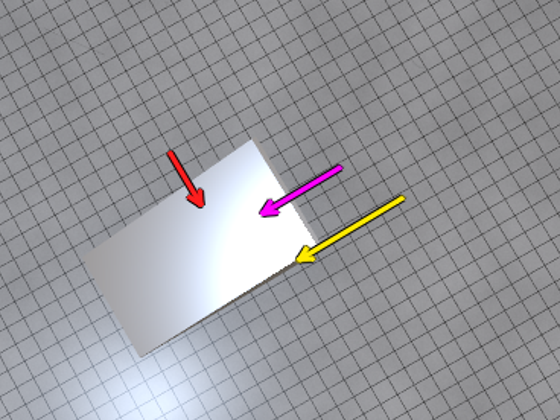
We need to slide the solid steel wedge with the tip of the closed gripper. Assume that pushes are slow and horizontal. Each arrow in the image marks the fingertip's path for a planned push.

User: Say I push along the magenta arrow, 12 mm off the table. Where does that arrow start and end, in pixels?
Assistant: From (339, 167) to (263, 213)

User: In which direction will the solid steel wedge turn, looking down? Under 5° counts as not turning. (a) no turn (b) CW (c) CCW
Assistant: a
